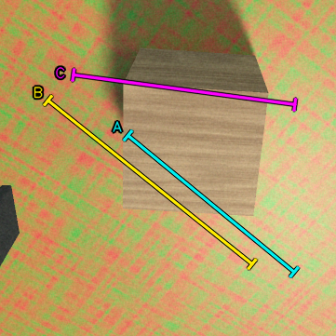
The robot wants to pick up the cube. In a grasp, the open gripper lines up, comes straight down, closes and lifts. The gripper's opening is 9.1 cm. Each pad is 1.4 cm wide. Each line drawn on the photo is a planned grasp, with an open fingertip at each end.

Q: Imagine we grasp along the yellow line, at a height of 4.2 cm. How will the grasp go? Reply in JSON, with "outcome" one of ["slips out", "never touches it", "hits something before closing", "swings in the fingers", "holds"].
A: {"outcome": "slips out"}
